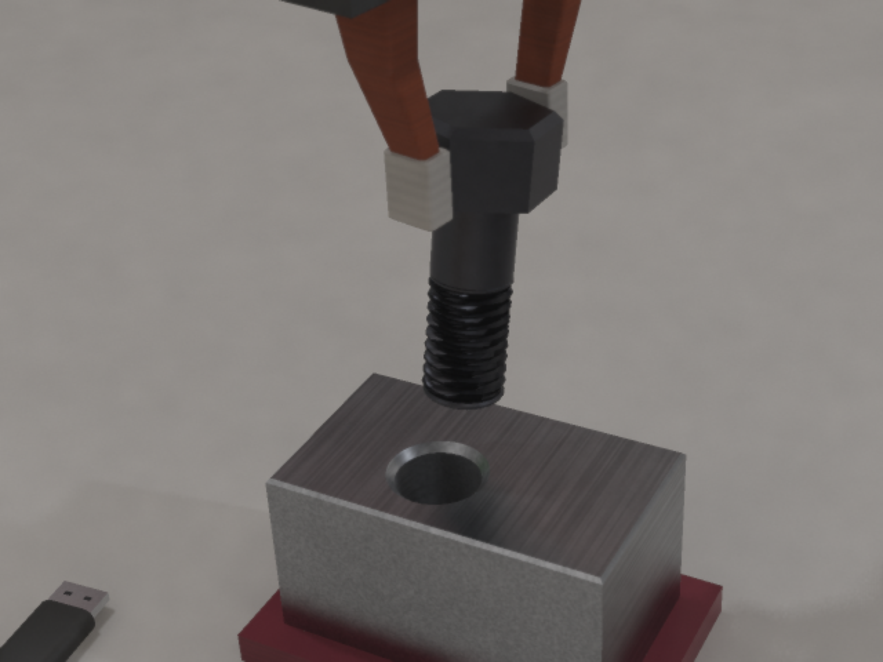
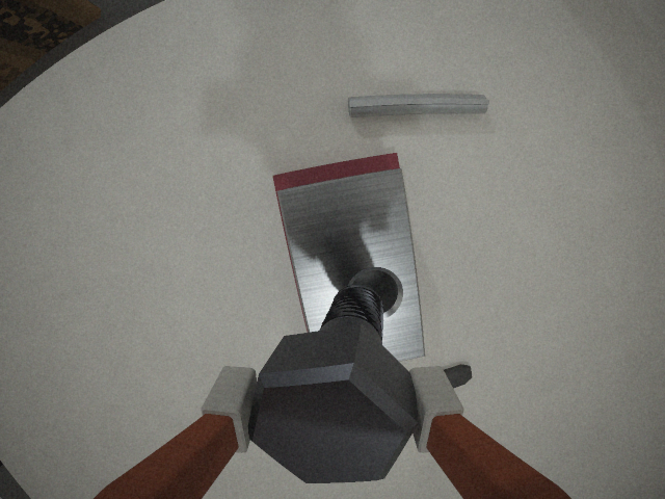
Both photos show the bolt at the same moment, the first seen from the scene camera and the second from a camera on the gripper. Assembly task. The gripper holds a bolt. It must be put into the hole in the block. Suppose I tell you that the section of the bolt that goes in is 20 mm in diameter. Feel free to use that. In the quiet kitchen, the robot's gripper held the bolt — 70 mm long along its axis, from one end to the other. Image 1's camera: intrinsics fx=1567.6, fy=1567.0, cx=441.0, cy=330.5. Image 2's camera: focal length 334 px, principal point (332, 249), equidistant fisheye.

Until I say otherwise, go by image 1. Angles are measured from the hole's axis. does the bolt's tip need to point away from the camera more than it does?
yes
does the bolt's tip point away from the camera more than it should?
no
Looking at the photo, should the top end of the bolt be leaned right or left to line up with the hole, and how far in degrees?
Left, 6°
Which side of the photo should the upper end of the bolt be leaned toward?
The left.
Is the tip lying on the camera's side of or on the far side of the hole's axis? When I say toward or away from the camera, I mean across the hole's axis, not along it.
Far side
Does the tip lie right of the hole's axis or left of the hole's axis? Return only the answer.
Right
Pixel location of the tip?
(462, 391)
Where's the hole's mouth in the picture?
(437, 472)
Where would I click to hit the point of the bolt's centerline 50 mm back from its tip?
(477, 194)
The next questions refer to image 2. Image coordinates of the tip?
(357, 308)
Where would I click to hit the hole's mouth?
(374, 294)
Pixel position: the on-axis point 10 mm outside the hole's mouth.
(377, 303)
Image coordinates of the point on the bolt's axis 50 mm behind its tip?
(339, 383)
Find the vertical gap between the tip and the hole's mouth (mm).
19.1 mm
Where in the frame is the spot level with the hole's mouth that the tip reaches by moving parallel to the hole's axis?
(354, 291)
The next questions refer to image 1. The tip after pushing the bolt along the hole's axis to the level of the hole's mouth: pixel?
(465, 456)
